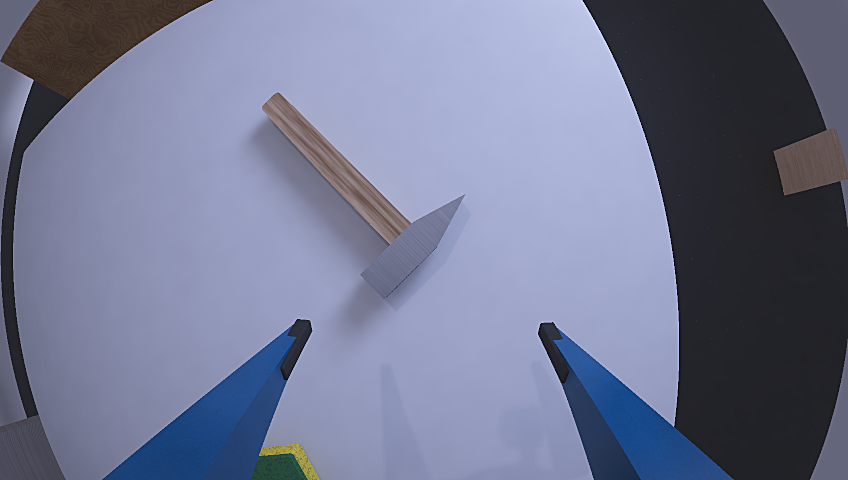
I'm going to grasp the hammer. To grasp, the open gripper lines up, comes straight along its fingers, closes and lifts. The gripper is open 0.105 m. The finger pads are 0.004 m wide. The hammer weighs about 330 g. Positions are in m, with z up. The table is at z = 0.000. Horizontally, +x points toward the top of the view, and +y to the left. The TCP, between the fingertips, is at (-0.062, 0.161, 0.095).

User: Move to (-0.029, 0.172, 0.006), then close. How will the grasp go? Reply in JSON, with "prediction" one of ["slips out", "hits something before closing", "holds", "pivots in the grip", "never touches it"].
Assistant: {"prediction": "holds"}

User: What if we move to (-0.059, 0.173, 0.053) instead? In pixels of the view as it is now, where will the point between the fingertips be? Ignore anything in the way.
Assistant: (405, 310)

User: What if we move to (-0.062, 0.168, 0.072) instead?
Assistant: (411, 322)
